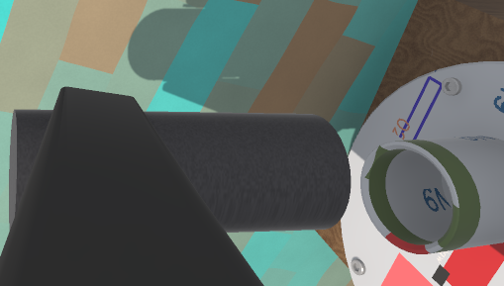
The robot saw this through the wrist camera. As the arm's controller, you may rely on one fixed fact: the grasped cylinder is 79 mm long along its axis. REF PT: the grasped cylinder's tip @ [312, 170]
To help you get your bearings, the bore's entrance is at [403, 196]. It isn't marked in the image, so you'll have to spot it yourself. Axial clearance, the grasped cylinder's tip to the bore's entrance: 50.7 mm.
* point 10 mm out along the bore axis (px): [380, 198]
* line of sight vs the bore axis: 42°
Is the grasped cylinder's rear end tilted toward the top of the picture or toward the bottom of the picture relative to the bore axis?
up
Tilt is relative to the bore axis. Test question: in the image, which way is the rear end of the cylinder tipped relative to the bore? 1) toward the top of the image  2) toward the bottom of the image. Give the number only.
1
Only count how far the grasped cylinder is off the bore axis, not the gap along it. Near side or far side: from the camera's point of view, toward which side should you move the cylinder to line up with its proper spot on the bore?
Far side
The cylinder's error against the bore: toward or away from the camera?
Toward
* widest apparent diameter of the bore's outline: 102 px
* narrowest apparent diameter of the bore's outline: 76 px
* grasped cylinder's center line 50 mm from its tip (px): [129, 171]
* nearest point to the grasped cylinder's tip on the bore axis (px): [272, 209]
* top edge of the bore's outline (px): [391, 149]
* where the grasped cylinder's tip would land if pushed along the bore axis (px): [452, 159]
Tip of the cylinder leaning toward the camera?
Yes
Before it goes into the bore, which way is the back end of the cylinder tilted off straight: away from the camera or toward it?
The back end is tilted 6° away from the camera.
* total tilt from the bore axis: 7°
